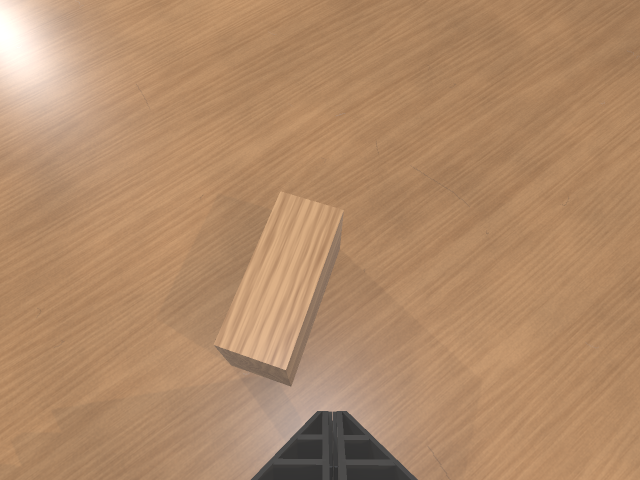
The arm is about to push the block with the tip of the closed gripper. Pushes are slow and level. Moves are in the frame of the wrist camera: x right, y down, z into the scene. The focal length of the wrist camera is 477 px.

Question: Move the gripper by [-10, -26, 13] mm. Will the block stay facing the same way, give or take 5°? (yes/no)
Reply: no
